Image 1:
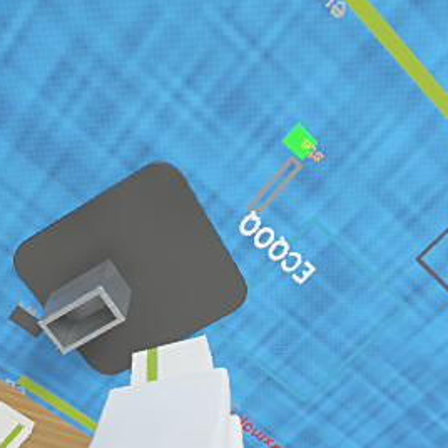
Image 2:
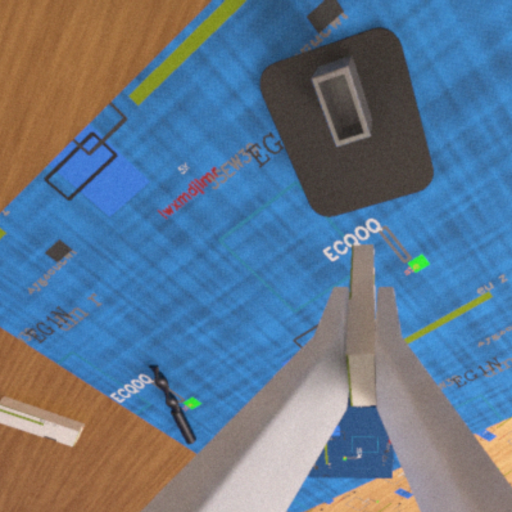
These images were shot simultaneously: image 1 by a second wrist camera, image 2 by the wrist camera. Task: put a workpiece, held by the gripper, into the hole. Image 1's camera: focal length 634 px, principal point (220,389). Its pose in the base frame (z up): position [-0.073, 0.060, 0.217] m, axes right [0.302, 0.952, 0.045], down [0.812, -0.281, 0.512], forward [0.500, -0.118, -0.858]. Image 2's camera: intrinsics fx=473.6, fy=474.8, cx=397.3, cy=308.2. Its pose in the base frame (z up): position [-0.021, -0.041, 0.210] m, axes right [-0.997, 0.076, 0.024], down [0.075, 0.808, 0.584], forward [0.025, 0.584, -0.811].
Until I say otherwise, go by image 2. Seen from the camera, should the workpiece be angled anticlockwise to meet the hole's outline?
Yes
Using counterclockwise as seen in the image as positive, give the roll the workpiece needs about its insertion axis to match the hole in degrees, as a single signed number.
17
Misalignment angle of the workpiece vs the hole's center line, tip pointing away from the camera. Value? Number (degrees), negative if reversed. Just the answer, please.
-3
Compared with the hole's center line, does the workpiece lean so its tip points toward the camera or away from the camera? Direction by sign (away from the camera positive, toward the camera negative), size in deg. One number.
-3
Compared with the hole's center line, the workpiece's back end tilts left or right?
right
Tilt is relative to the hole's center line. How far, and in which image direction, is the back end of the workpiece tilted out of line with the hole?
2° to the right
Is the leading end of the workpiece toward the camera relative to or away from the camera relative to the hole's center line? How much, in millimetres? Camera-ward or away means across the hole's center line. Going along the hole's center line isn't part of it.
away, 31.7 mm
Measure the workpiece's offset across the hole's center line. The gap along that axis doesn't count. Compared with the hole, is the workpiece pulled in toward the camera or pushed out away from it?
Pushed out
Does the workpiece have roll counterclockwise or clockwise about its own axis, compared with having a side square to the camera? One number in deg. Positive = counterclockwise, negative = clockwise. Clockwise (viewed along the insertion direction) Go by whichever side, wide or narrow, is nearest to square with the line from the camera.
3
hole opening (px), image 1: (81,321)
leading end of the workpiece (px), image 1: (172,355)
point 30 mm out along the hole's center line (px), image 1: (66,366)
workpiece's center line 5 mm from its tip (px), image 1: (173,365)
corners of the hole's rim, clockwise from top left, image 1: (45,325), (99,293), (117,318), (64,348)
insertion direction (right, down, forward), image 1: [-0.04, -0.51, 0.86]
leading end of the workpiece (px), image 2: (363,268)
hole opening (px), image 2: (341,108)
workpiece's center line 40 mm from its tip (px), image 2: (362,360)
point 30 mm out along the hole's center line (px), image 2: (334,132)
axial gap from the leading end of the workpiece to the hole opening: 55.5 mm
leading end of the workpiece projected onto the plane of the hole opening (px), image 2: (368,197)
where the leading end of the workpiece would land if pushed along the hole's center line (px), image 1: (176,272)
